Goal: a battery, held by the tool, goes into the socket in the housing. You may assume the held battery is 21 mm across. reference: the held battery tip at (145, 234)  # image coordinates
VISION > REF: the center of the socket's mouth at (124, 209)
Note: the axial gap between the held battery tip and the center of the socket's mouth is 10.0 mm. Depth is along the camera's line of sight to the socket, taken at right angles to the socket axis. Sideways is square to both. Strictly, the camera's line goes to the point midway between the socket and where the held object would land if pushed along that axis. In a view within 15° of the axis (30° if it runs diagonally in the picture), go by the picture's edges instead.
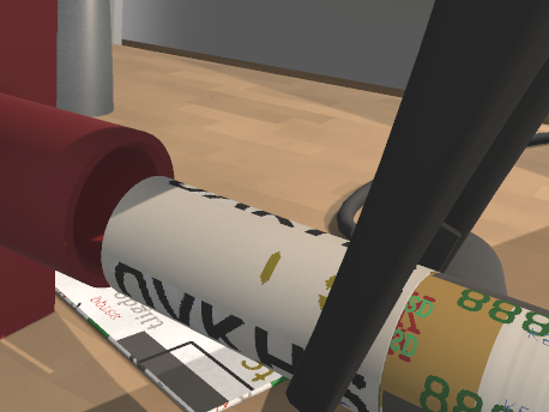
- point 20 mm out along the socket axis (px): (211, 240)
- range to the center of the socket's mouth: 13.6 cm
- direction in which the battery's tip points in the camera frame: [-0.77, -0.19, 0.60]
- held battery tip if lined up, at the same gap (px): (165, 224)
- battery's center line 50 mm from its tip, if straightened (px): (430, 341)
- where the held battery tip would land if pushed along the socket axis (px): (103, 218)

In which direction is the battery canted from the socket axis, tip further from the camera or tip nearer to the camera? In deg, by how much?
further, 3°

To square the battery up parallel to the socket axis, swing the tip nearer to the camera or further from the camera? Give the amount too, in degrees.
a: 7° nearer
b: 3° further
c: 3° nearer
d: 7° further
c

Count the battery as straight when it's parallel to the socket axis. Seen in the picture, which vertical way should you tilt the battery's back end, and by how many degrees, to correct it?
Up, 2°

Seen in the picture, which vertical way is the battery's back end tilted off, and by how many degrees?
Down, 2°

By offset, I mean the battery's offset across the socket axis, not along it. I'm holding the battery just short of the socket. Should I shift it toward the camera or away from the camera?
I should shift it away from the camera.
